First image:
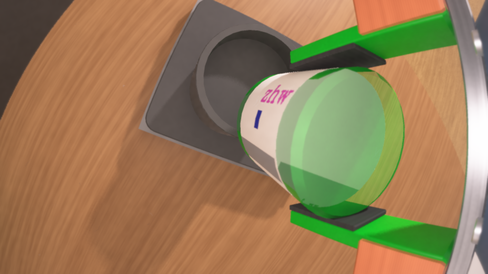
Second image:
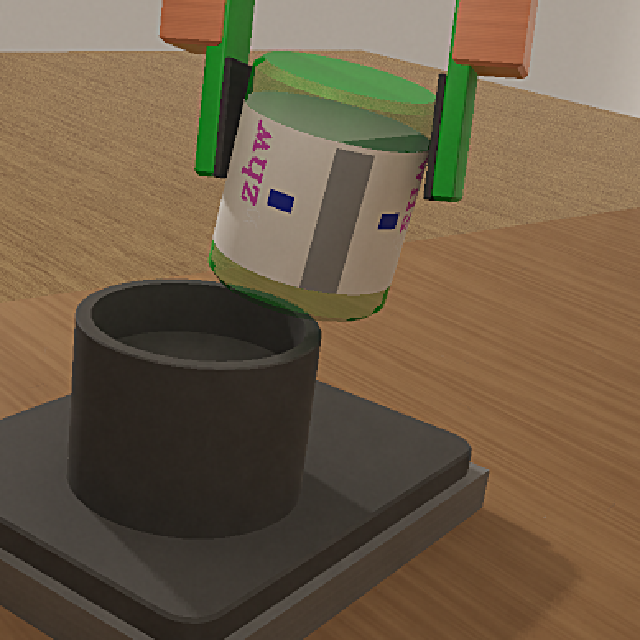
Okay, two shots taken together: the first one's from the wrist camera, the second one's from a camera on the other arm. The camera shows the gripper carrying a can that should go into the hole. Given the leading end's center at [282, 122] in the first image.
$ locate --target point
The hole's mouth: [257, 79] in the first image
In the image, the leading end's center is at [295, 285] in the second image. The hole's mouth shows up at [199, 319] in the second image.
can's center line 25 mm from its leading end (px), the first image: [311, 131]
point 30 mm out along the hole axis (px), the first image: [284, 66]
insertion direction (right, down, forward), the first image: [-0.29, -0.06, 0.95]
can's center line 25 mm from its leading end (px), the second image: [320, 188]
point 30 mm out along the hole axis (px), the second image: [210, 198]
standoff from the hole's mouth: 9.9 mm
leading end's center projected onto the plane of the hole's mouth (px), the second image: [290, 324]
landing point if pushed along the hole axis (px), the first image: [273, 122]
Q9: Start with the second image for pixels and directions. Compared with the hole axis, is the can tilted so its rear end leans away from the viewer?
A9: no
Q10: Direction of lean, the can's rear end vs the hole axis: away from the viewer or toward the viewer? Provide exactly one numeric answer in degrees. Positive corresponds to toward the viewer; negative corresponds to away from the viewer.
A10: 2
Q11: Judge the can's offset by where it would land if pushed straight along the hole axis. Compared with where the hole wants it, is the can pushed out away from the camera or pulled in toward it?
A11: Pushed out
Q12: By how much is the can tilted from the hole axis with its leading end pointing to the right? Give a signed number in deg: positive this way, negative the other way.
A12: -7
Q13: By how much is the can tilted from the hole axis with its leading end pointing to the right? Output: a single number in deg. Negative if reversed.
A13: -7
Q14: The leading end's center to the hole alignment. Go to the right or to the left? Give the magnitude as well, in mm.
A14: 22.2 mm left
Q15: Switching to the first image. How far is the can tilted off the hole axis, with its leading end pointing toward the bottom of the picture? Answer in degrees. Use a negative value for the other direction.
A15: -7
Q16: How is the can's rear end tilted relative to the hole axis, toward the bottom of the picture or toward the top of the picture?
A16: down
